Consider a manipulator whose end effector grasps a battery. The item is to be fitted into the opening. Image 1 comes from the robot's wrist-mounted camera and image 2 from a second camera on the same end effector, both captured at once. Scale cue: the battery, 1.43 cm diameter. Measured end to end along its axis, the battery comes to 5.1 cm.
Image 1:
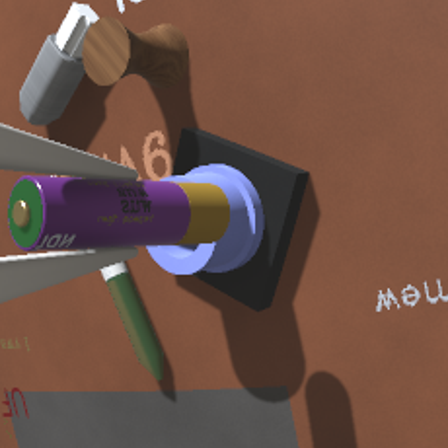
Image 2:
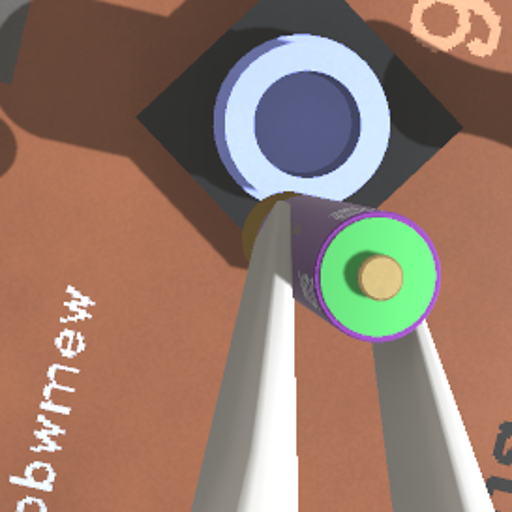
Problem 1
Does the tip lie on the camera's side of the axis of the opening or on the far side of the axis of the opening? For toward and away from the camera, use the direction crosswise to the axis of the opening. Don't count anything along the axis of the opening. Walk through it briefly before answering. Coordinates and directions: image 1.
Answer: Tip at [208, 213], opening at [176, 225]
Gap along the axis ≈ 7.5 mm
Pushed straight in, it lands at [227, 210]
Its miss has a component of 53.1 px towards the camera
Scale that way ≈ 3.03 px/mm
Offset = 53.1 / 3.03 = 17.5 mm
So: camera's side
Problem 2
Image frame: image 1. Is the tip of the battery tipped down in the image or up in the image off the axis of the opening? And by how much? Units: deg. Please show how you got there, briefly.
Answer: Tip at [208, 213]
50 mm back along its center line: [24, 213]
If it were straight, that would be at [39, 243]
The difference has a component of 33.3 px up in the image
At about 5.37 px/mm, that's 33.3 / 5.37 = 6.2 mm
Its rear end leans asin(6.2 / 50) = 7° that way, so its tip points down in the image
So: 7° down
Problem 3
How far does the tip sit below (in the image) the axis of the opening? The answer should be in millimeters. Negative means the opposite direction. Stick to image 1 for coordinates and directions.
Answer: -1.6
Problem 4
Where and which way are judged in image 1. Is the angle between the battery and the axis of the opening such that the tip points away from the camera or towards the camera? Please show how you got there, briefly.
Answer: If it were straight, the battery would be seen about 39° from end-on
It's seen about 44° from end-on
Its rear end leans 44 - 39 = 5° away from the camera, so its tip points towards the camera
So: towards
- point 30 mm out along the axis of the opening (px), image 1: [91, 242]
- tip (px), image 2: [287, 238]
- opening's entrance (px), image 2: [307, 124]
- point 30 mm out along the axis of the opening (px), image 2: [324, 128]
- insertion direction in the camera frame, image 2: [0.00, -0.02, 1.00]
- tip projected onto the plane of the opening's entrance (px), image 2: [285, 232]
